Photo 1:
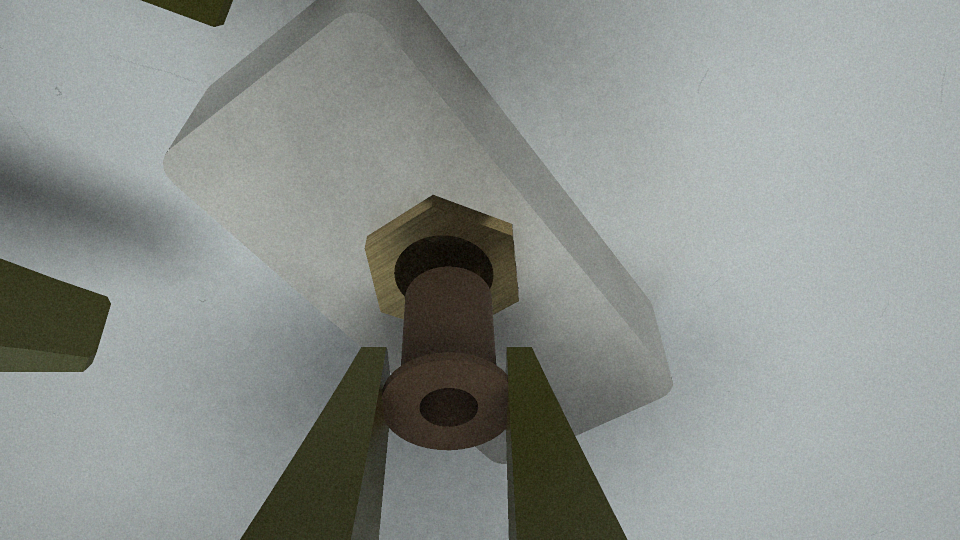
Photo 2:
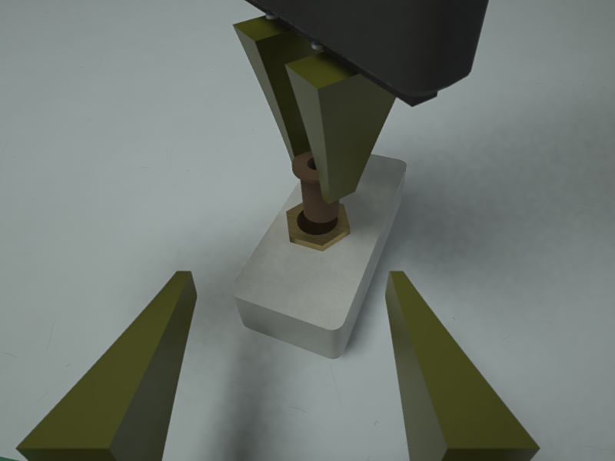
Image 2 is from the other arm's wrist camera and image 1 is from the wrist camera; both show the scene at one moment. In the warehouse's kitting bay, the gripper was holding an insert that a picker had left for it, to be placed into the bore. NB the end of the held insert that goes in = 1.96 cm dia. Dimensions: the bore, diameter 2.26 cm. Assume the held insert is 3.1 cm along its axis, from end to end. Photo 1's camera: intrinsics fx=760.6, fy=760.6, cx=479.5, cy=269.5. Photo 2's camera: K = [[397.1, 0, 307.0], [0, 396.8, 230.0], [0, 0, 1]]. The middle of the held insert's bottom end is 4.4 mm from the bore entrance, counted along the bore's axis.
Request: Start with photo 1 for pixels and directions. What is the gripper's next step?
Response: Shift the insert 1.3 mm left and 3.6 mm towards the camera. Then push it straight in.

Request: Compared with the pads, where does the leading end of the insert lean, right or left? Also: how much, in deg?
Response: left, 1.9 deg

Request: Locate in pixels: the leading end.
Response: [448, 300]

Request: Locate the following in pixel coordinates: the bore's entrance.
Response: [443, 275]

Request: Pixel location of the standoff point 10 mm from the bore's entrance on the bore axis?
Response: [442, 304]

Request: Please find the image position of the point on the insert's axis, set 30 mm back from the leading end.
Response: [448, 402]

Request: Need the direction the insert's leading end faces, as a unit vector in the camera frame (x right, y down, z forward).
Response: [-0.03, -0.63, 0.77]

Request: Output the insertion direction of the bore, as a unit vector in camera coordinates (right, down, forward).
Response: [0.00, -0.62, 0.78]

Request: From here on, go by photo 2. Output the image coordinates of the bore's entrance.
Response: [317, 219]

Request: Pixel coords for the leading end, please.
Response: [321, 210]

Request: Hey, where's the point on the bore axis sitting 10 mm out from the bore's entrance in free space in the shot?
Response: [316, 206]

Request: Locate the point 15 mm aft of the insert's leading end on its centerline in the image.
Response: [320, 189]

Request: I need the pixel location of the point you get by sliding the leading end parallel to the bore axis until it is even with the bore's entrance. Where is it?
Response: [321, 215]

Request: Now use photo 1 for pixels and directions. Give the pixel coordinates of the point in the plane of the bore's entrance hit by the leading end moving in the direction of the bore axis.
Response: [449, 287]
